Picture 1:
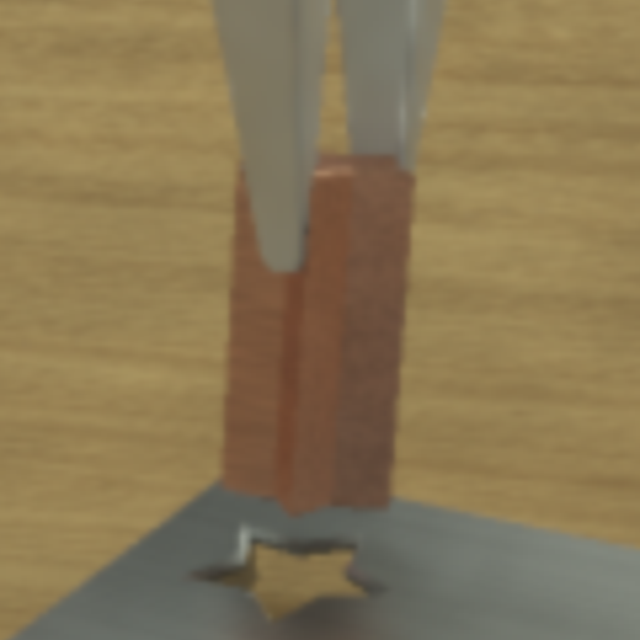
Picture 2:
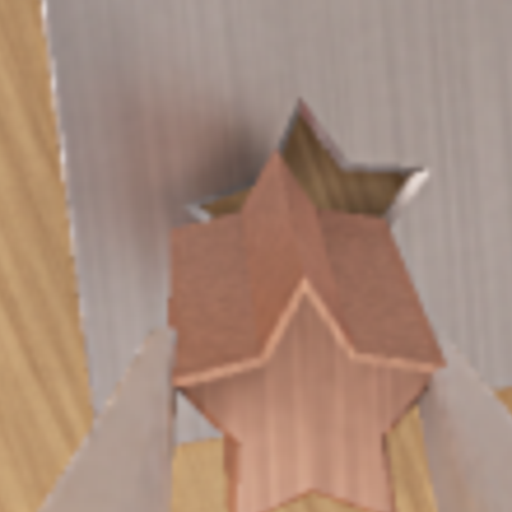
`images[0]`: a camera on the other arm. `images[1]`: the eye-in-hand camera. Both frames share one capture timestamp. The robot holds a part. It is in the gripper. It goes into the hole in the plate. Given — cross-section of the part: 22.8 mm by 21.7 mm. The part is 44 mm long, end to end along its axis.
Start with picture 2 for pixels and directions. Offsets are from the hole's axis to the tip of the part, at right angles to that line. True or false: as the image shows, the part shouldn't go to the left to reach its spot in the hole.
True

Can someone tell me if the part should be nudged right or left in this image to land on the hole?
It should be nudged right.

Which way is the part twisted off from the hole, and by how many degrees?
Clockwise, 3°

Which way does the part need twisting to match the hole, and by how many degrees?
Counterclockwise, 3°

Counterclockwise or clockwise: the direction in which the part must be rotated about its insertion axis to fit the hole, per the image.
counterclockwise

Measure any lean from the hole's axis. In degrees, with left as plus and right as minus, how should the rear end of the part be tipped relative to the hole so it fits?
-9°
